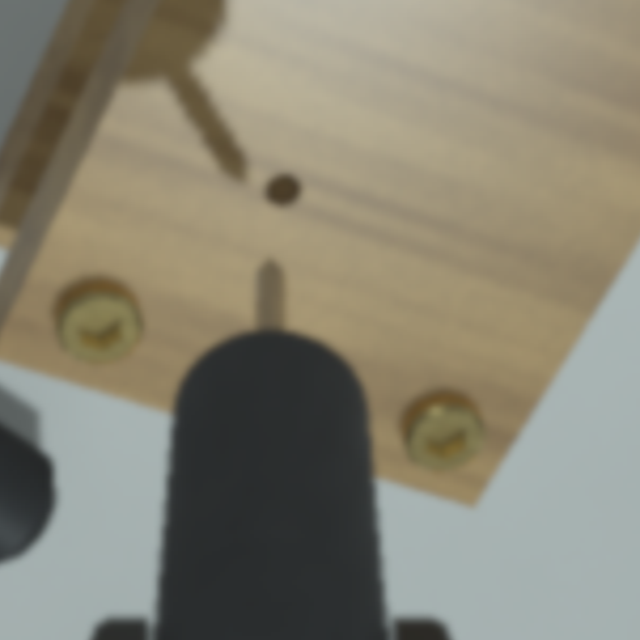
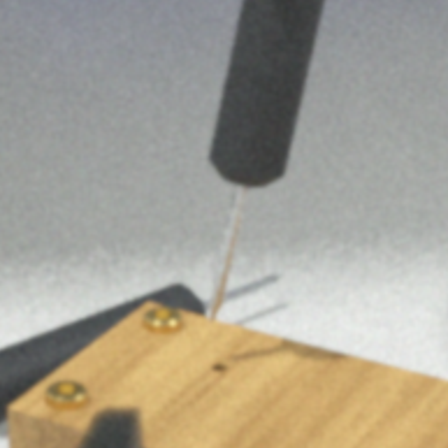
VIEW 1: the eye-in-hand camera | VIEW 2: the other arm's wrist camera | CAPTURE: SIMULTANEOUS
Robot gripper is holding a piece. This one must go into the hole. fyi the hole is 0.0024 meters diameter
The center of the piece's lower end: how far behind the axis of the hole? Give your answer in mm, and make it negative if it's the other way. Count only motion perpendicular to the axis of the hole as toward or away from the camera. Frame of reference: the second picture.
1.6
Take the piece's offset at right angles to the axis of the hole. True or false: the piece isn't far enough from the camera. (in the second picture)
False
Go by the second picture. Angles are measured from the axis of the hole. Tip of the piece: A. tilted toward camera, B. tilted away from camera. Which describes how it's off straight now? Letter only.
A
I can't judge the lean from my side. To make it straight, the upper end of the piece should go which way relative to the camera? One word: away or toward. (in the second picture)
toward
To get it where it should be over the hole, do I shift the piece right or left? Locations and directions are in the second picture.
right
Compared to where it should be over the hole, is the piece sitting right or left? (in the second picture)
left
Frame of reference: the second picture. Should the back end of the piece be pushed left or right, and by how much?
Left, 10°
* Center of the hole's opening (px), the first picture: [283, 190]
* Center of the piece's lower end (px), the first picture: [270, 259]
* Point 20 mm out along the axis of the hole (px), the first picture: [328, 368]
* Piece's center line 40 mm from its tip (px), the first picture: [270, 581]
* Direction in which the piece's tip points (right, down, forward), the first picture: [0.01, -0.40, 0.92]
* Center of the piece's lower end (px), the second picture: [211, 323]
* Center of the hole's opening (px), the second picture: [219, 367]
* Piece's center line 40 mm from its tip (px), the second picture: [274, 40]
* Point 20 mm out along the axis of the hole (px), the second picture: [223, 233]
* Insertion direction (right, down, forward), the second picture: [-0.04, 0.93, 0.37]
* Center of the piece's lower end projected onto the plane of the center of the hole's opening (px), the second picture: [210, 362]
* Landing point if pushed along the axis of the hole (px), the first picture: [259, 210]
